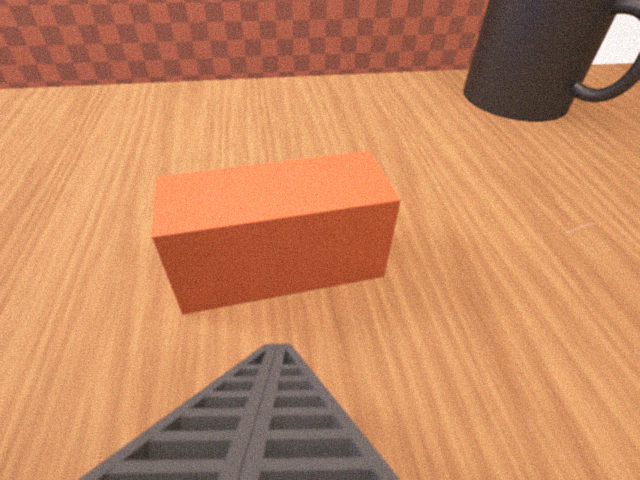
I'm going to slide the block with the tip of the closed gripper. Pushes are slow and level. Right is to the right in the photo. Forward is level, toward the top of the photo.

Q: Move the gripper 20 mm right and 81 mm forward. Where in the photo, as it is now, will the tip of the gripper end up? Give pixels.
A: (332, 202)

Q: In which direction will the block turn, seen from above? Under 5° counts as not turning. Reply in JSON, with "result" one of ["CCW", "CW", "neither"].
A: {"result": "CCW"}

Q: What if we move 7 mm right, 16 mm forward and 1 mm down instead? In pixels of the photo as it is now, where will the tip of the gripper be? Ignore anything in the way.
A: (299, 317)

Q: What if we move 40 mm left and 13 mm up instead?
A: (145, 332)

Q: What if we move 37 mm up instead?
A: (270, 285)

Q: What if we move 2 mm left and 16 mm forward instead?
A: (276, 314)
